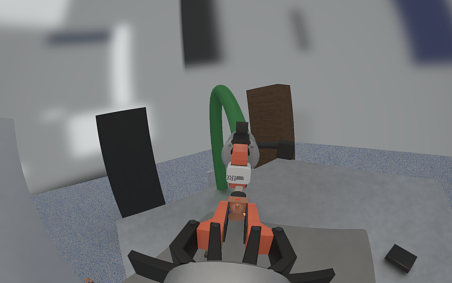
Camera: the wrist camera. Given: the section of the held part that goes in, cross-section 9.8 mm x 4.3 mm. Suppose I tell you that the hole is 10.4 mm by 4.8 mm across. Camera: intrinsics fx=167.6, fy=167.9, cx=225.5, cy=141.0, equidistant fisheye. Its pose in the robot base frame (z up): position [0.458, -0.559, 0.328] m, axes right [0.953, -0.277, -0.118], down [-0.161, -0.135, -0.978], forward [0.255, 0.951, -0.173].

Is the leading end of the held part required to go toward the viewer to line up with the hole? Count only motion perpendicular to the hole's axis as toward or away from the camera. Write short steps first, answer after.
Tip at (239, 187), hole at (239, 178)
Gap along the axis ≈ 17.3 mm
Pushed straight in, it lands at (239, 181)
Its miss has a component of 2.9 px away from the viewer
Scale that way ≈ 0.76 px/mm
Offset = 2.9 / 0.76 = 3.8 mm
So: Yes

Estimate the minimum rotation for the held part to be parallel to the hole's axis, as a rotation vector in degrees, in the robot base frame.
[0, 0, 0]

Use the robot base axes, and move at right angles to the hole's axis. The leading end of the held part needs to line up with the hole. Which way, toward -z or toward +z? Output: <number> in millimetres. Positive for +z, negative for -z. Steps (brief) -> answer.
Move to the right ≈ -0.1 mm, along [0.91, -0.38, -0.17]
Move away from the viewer ≈ -3.8 mm, along [-0.15, 0.08, -0.99]
z: -0.1 × -0.17 + -3.8 × -0.99 = 3.8 mm
So: 3.8

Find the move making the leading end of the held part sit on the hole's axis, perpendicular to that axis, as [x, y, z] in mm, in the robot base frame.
[0.5, -0.3, 3.7]

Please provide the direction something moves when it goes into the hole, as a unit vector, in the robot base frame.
[0.39, 0.92, 0.02]

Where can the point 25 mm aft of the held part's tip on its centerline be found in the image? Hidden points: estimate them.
(238, 199)

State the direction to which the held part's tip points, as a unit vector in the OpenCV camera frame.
[0.11, -0.21, 0.97]

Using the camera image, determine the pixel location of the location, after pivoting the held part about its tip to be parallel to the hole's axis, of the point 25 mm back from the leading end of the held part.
(238, 199)
